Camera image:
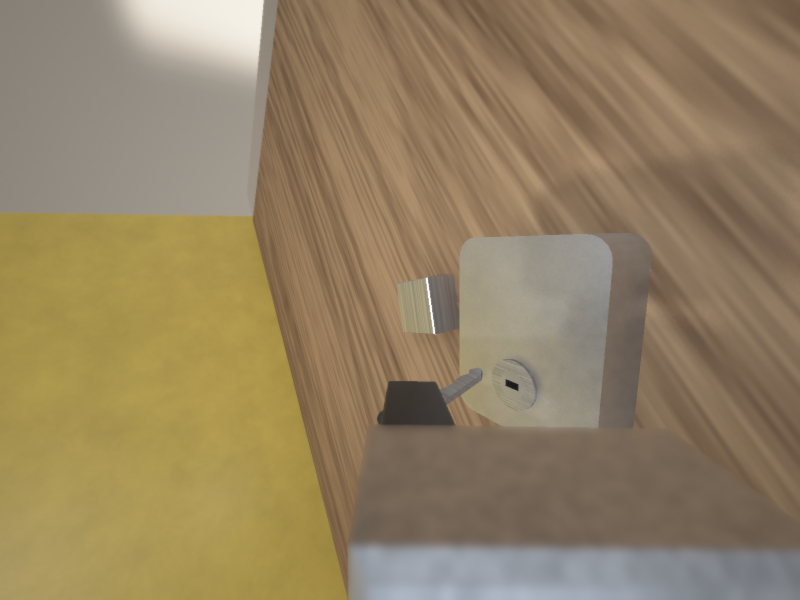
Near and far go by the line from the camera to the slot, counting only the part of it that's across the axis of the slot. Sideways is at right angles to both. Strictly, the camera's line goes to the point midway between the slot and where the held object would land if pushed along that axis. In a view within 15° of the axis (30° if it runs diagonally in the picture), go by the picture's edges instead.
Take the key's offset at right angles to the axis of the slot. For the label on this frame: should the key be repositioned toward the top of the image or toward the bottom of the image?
Bottom
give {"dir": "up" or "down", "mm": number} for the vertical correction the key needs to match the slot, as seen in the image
{"dir": "down", "mm": 9.3}
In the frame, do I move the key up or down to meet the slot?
down
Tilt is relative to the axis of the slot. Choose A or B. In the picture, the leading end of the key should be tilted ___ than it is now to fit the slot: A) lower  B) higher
A
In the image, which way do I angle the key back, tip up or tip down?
Tip down
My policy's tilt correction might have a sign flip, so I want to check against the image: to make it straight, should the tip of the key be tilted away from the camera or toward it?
The tip should be tilted away from the camera.
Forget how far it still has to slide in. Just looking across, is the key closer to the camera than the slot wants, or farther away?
closer
